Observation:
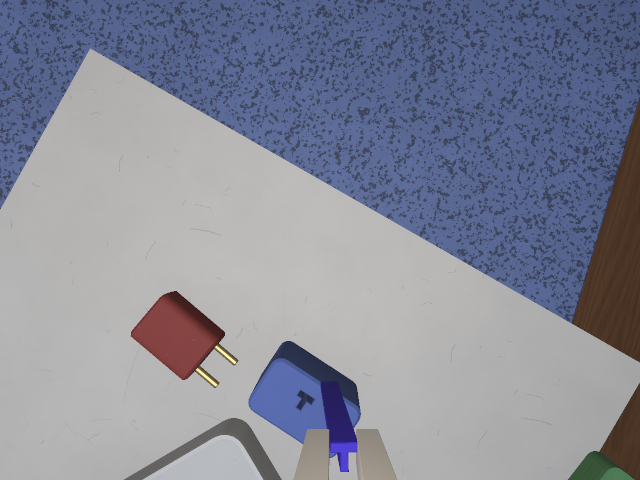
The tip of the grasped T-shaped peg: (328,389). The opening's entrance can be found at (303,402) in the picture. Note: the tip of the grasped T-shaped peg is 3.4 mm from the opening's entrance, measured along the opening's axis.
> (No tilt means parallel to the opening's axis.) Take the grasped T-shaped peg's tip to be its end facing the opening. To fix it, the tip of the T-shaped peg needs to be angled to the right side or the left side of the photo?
It needs to be angled to the right side.
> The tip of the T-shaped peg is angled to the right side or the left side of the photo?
It is angled to the left side.
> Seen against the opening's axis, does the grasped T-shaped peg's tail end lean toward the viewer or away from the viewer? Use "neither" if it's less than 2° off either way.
toward
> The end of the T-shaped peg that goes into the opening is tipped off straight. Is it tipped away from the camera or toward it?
away
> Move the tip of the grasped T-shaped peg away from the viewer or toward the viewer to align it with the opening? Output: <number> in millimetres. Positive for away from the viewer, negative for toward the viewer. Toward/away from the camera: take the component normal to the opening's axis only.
+10.0
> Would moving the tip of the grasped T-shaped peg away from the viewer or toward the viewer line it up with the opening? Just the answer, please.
away
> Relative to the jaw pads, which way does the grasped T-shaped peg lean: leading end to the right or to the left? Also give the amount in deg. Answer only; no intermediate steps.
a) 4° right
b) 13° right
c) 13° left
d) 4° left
d
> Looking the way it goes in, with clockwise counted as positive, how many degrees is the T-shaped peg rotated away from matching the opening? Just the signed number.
-33
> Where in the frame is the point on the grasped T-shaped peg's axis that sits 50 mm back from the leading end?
(335,420)
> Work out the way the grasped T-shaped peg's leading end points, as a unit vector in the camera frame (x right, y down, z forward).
[-0.07, 0.12, 0.99]
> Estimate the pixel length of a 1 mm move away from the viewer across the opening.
1.7
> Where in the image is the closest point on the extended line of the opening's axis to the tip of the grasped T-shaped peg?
(302,404)
